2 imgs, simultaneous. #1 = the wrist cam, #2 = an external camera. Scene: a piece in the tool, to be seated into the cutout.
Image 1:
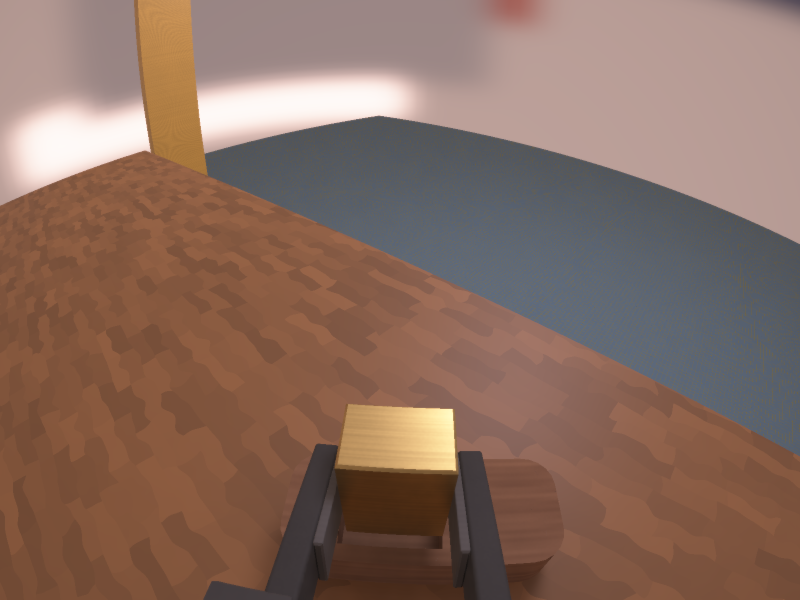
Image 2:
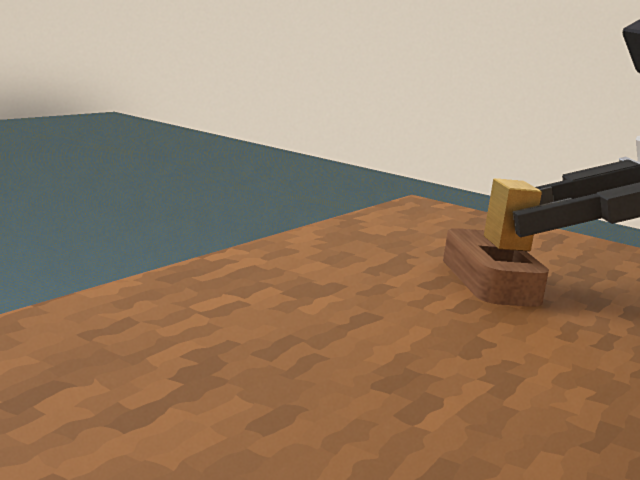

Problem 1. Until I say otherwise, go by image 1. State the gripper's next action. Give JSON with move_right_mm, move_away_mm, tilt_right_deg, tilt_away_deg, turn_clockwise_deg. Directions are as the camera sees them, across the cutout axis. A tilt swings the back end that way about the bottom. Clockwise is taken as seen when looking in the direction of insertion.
{"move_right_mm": -1.5, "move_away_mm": 0.5, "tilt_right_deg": 0, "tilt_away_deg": 0, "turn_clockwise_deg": 0}
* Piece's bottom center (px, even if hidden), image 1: [396, 506]
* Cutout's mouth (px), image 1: [391, 513]
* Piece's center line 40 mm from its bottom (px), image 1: [398, 436]
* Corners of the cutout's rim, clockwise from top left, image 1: [346, 479], [441, 484], [442, 549], [336, 543]
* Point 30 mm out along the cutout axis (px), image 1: [392, 468]
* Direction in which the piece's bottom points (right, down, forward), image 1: [-0.02, 0.83, 0.56]
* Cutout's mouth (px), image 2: [505, 254]
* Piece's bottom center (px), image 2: [506, 244]
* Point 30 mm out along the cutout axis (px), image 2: [512, 209]
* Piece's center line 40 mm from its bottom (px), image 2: [517, 184]
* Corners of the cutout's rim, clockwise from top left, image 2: [477, 245], [514, 248], [533, 263], [494, 260]
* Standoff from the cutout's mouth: 7 mm
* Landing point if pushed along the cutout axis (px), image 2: [504, 253]
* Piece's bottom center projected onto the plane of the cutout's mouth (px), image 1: [395, 515]

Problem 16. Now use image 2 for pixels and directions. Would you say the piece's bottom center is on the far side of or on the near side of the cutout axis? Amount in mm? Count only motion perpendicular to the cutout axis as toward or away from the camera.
Far side, 2 mm

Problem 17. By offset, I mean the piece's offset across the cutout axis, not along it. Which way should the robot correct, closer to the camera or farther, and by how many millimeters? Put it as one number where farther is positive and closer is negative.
-2 mm

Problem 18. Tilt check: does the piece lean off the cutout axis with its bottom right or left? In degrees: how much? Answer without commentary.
0°

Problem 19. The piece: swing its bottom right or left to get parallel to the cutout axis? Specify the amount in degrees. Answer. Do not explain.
0°
